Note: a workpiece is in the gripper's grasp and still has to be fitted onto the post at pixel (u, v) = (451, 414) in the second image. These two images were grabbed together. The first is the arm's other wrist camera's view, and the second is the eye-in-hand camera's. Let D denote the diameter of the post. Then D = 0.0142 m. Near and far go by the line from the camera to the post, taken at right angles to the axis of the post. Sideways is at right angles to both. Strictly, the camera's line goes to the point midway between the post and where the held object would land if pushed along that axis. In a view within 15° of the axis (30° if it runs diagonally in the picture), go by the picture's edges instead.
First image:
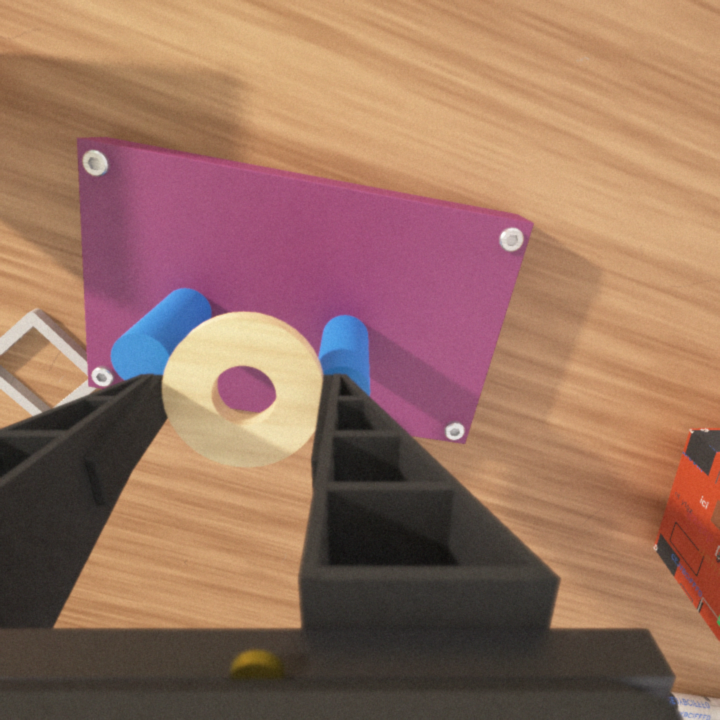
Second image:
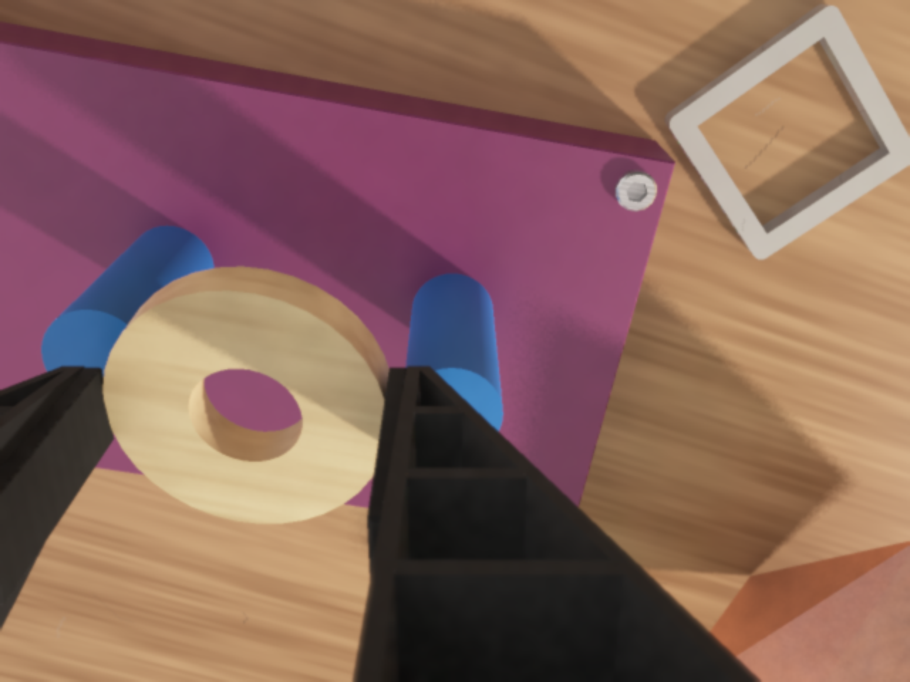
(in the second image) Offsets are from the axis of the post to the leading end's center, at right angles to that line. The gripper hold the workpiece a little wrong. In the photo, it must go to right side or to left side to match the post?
Right side
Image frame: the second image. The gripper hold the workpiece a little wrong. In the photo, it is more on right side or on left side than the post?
Left side
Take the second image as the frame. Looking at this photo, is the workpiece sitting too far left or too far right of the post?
It's sitting too far left.
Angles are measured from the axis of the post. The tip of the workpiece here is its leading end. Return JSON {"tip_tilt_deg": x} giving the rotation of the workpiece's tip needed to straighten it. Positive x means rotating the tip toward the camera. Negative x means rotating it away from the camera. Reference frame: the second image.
{"tip_tilt_deg": -8}
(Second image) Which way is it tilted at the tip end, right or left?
right
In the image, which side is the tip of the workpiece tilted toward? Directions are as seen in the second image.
Right
